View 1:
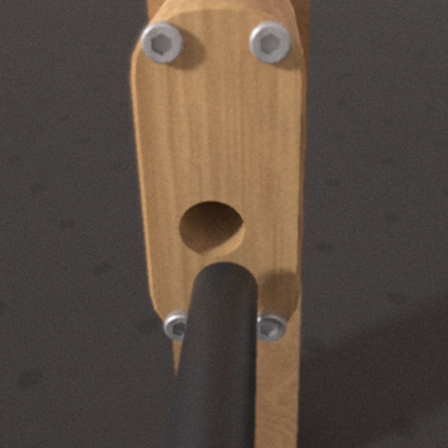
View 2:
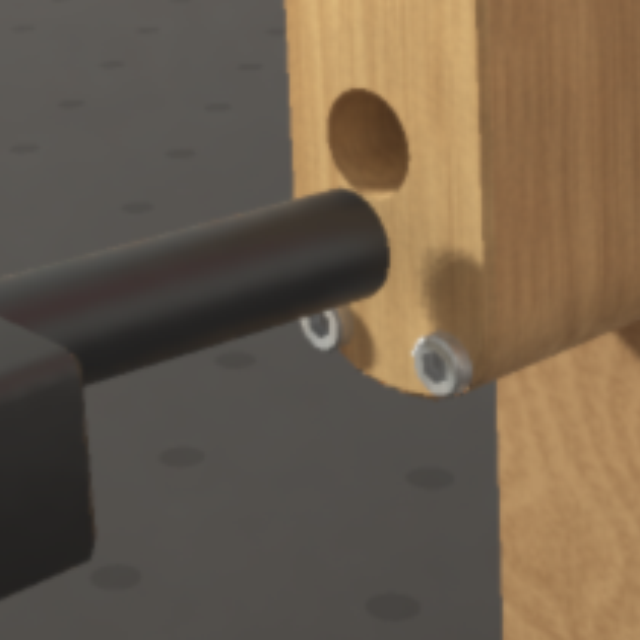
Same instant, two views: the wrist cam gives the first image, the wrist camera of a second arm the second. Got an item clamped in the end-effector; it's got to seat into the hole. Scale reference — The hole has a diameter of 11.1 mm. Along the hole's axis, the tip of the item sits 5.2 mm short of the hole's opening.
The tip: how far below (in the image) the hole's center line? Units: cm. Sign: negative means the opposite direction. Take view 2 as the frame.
0.9
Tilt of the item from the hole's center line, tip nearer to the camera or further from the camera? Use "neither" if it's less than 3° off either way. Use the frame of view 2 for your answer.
neither
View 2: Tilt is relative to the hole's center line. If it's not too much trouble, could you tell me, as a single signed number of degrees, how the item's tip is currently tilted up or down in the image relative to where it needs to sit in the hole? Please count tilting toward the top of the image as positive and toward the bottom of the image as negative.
-2°
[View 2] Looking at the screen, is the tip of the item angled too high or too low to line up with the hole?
Too low
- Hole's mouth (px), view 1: (212, 229)
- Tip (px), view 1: (225, 289)
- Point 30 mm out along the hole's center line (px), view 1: (193, 362)
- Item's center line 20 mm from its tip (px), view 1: (216, 378)
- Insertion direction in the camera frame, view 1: [0.00, -0.40, 0.92]
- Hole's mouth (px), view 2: (367, 143)
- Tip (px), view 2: (349, 243)
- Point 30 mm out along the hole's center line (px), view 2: (126, 218)
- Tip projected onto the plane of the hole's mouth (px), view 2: (387, 230)
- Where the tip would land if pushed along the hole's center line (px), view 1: (227, 270)
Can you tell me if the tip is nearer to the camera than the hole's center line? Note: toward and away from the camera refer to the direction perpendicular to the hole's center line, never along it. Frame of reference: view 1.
No
